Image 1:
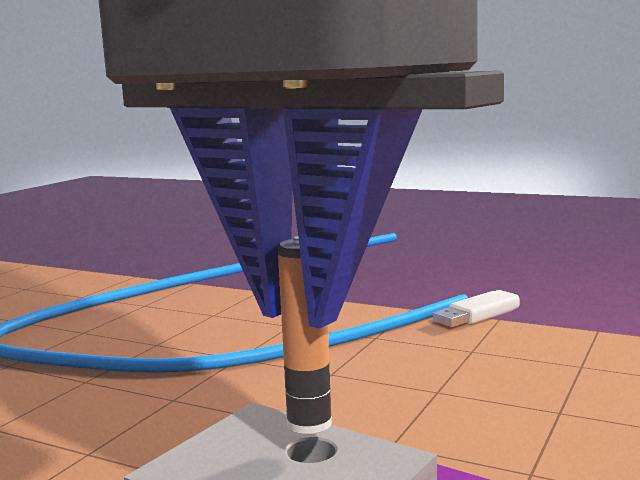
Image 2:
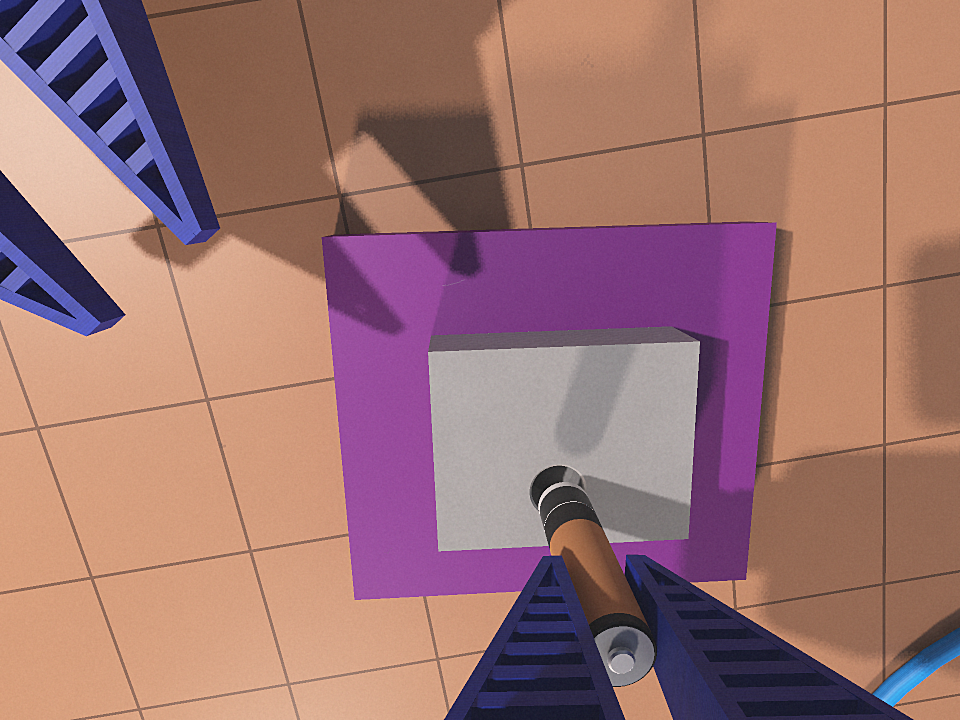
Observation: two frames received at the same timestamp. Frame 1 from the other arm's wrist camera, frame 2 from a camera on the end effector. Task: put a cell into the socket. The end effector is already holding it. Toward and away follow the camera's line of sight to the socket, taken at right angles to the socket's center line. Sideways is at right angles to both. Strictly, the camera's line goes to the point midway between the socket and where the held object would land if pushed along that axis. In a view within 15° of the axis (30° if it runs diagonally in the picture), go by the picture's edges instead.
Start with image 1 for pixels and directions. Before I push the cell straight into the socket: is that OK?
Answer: Yes. It's lined up and straight, so slide it straight in.
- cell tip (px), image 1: (309, 424)
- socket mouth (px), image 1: (311, 449)
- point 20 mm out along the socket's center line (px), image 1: (307, 370)
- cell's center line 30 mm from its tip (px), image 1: (303, 303)
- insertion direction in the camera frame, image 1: [0.04, 0.97, 0.22]
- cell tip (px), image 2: (563, 504)
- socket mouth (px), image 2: (558, 491)
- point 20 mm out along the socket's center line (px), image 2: (576, 540)
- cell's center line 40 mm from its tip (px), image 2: (612, 636)
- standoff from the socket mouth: 7 mm
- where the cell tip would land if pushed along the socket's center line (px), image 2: (558, 490)
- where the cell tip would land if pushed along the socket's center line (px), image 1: (310, 449)
